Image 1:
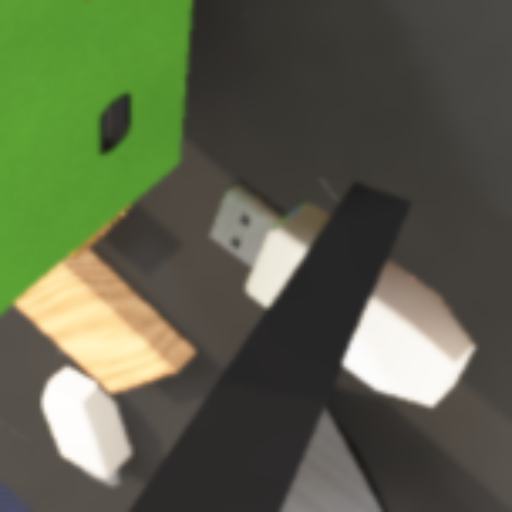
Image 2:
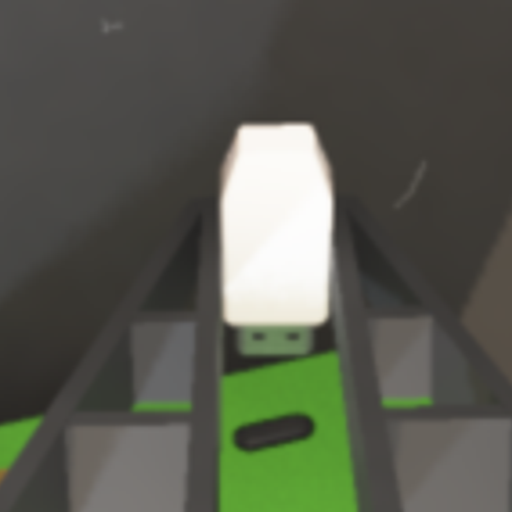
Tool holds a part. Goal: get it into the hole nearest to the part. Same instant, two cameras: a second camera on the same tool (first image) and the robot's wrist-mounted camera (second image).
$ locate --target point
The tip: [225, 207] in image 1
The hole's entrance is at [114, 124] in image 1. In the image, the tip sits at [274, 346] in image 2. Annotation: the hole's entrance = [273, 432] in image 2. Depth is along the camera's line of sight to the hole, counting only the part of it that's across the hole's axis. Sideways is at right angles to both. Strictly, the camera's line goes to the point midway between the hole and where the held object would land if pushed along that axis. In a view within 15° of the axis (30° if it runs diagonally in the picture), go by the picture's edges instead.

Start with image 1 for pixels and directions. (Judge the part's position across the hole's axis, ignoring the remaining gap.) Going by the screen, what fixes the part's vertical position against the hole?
Bring it higher
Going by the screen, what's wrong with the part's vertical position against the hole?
It's low
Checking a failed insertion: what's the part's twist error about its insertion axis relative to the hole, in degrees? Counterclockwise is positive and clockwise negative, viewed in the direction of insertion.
-15°
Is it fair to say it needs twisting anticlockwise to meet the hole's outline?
Yes
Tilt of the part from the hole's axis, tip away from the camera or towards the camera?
Away
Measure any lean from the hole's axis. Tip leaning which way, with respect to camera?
Away from the camera.
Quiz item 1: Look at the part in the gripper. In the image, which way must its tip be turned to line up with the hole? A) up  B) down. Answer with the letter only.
B
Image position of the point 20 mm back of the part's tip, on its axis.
[372, 315]
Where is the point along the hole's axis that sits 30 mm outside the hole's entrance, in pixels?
[344, 272]
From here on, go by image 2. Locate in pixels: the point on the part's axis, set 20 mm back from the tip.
[275, 218]
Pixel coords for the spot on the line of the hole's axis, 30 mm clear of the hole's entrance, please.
[271, 242]
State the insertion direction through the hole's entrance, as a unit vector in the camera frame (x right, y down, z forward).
[0.02, 0.83, 0.55]
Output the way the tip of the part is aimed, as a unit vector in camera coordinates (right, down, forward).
[0.01, 0.80, 0.60]
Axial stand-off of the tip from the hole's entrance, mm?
16 mm
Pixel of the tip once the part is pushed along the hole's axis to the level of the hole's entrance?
[275, 439]
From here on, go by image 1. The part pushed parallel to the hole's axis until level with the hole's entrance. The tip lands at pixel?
[106, 130]
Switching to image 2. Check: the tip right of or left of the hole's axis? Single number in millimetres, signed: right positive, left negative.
0
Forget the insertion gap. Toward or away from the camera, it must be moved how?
Away from the camera
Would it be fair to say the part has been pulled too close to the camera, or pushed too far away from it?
pulled
